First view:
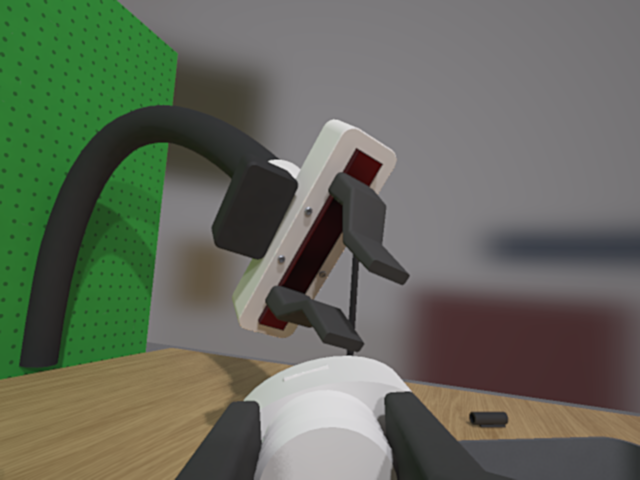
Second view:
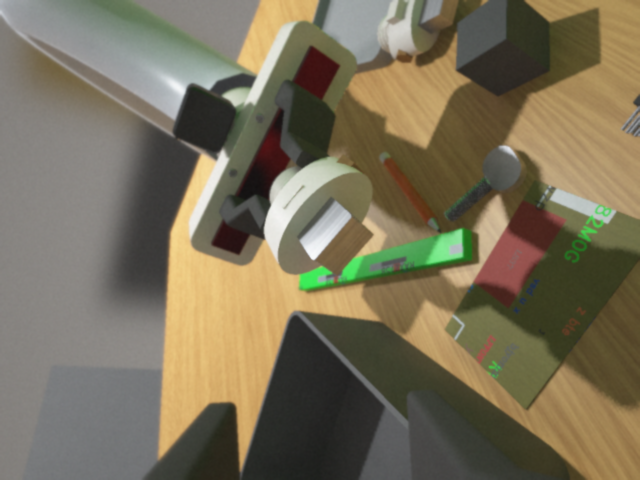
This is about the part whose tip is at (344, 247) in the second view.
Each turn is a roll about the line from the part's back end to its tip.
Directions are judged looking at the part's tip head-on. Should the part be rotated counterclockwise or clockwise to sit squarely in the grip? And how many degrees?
counterclockwise, 13 degrees

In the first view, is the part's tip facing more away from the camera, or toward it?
away

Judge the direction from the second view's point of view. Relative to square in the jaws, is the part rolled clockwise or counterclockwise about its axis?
clockwise
